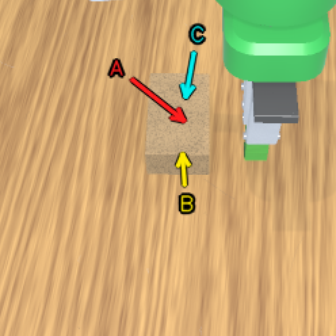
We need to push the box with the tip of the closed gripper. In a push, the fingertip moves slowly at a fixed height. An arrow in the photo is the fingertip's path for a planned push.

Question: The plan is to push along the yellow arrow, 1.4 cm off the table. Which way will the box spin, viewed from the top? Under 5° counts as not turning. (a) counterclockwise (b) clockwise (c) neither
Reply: c
